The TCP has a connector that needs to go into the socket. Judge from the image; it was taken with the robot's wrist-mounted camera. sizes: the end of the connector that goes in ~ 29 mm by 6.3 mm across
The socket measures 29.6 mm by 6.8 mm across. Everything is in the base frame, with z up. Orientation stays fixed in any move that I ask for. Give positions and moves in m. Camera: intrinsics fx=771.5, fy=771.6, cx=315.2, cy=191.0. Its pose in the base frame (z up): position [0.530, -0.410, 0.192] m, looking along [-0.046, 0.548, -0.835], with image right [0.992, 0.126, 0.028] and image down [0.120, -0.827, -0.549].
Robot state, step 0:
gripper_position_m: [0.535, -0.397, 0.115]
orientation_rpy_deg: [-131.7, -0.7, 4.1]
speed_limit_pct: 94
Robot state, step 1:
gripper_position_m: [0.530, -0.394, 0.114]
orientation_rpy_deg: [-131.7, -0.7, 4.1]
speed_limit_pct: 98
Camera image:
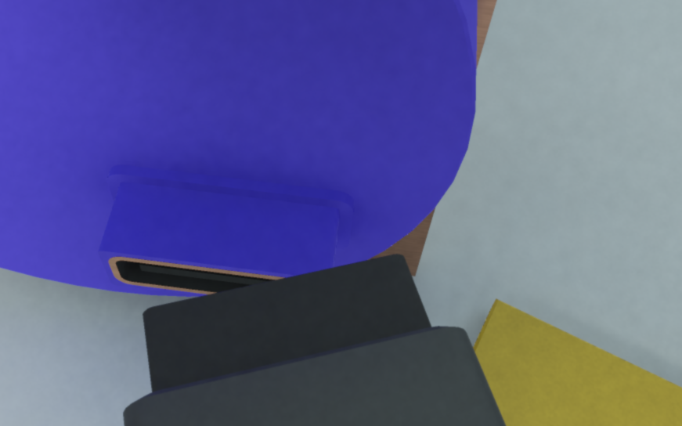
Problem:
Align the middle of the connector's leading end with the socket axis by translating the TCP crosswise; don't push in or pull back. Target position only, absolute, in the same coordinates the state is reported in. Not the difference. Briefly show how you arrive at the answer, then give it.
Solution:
Now at [0.530, -0.394, 0.114]
Move by [-0.011, 0.000, -0.026]
x: 0.530 - 0.011 = 0.519
y: -0.394 + 0.000 = -0.394
z: 0.114 - 0.026 = 0.088
Answer: [0.519, -0.394, 0.088]
